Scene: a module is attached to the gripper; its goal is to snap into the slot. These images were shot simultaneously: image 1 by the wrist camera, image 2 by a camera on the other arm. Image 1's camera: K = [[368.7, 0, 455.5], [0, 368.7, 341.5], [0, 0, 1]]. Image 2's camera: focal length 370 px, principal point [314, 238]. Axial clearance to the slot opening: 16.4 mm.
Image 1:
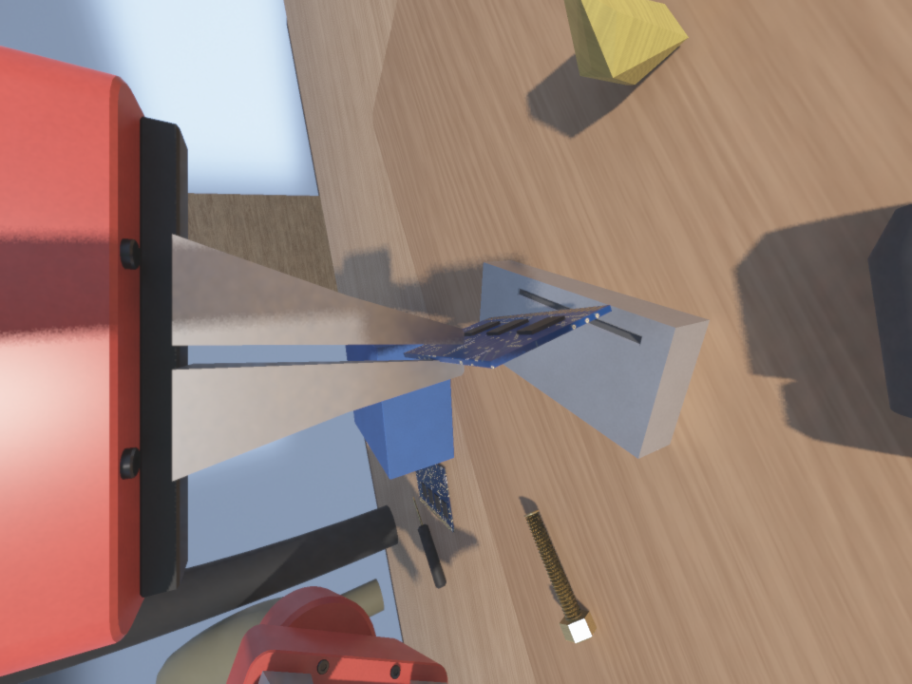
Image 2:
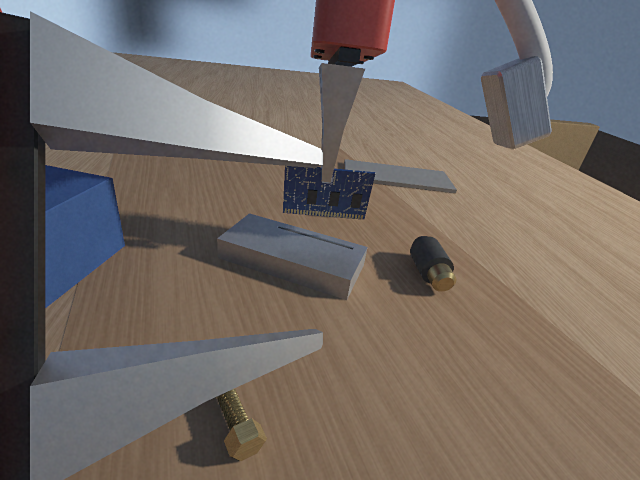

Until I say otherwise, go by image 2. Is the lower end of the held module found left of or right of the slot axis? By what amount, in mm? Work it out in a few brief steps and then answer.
Leading end at [323, 215], slot at [314, 237]
Gap along the axis ≈ 16.4 mm
Pushed straight in, it lands at [320, 237]
Its miss has a component of 6.3 px right
Scale that way ≈ 1.47 px/mm
Offset = 6.3 / 1.47 = 4.3 mm
Final answer: 4.3 mm right
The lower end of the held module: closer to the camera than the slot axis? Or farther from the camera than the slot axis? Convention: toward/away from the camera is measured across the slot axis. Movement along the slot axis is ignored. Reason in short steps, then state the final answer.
Image 2: leading end at [323, 215], slot at [314, 237]
Image 1: leading end at [538, 314], slot at [568, 311]
Let g be the gap along the axis, d the offset away from image 2's camera, and s the offset to the right in image 2
s ≈ 4.3 mm
In image 2 it looks 14.7 mm out along the axis: 0.86 g + 0.51 d - 0.01 s = 14.7
In image 1 it looks -0.6 mm across the axis (down is positive): -0.99 d + 0.12 s = -0.6
Solving: g = 16.5 mm, d = 1.1 mm
Final answer: Farther
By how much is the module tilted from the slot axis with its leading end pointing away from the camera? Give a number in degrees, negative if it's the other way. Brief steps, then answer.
If it were straight, the module would be seen about 63° from end-on
It's seen about 51° from end-on
Its tail end leans 63 - 51 = 12° closer to the camera, so its leading end points farther from the camera
Final answer: 12
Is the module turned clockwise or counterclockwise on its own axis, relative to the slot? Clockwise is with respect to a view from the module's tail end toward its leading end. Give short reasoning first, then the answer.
Across its leading end, its midline runs from [283, 212] to [363, 219]
Matched to the slot, that would run from [287, 203] to [361, 228]
So it's rolled about 21° counterclockwise
Final answer: Counterclockwise
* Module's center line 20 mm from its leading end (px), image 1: [485, 337]
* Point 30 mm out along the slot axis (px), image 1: [493, 323]
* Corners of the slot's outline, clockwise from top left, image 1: [518, 288], [640, 336], [638, 344], [518, 294]
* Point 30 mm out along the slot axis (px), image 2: [319, 196]
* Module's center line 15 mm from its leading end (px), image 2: [326, 197]
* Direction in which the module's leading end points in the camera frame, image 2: [-0.09, 0.73, 0.68]
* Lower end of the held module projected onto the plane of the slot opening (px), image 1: [577, 308]
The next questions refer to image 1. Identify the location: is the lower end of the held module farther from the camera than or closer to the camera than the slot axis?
Closer
